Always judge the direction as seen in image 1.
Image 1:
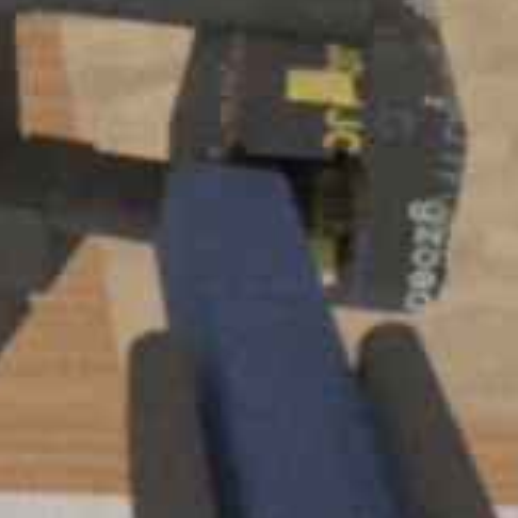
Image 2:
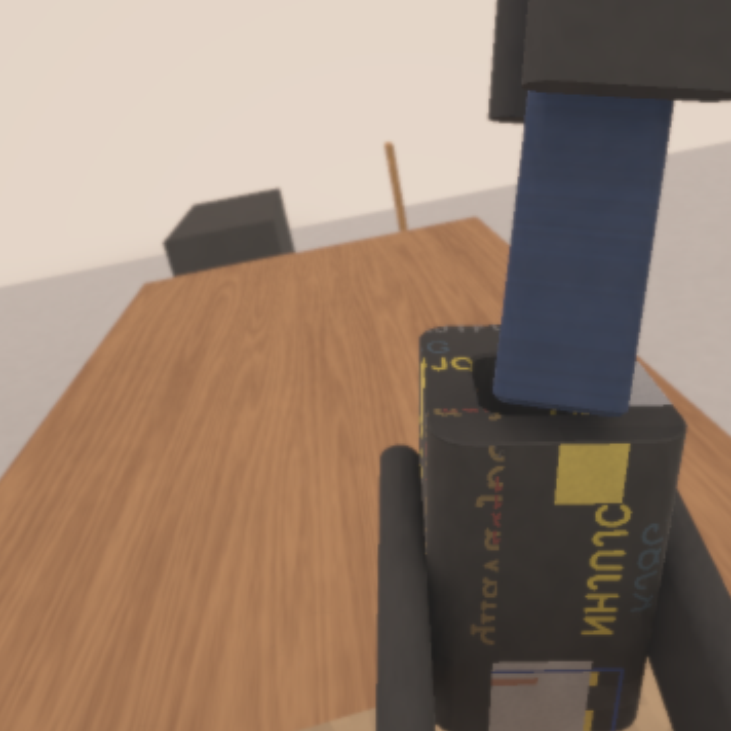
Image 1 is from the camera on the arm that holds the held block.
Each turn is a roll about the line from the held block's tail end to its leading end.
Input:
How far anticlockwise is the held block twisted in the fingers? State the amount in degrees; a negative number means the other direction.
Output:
-12
